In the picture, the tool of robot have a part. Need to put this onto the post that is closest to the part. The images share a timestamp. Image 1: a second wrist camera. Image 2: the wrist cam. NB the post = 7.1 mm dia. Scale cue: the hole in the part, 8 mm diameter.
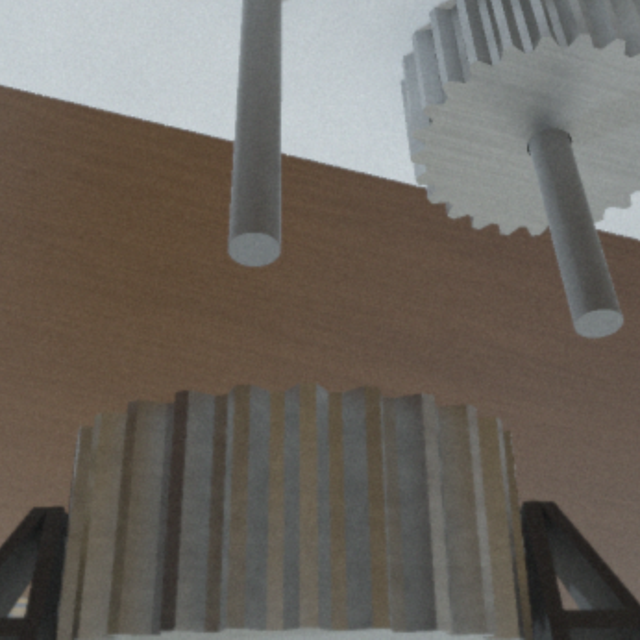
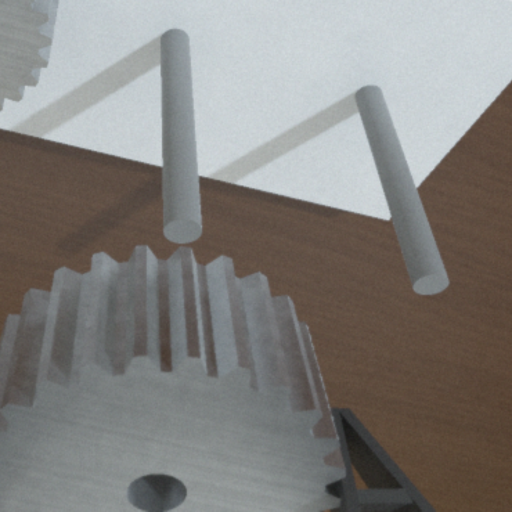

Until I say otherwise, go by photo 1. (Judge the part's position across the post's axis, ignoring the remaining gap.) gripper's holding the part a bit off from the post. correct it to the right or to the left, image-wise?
to the left
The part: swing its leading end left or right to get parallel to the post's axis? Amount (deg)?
0°
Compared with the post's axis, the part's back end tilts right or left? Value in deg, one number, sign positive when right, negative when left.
0
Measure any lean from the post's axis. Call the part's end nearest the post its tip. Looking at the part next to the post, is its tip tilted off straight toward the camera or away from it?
Its tip is tilted off toward the camera.
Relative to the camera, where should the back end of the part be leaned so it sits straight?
Toward the camera
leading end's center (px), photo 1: (294, 448)
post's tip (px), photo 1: (254, 249)
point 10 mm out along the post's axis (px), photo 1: (252, 310)
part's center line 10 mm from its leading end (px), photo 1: (294, 540)
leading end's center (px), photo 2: (154, 372)
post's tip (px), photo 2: (182, 231)
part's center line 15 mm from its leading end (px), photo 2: (156, 455)
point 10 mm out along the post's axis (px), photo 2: (184, 276)
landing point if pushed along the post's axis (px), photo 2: (154, 228)
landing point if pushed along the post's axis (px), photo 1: (293, 254)
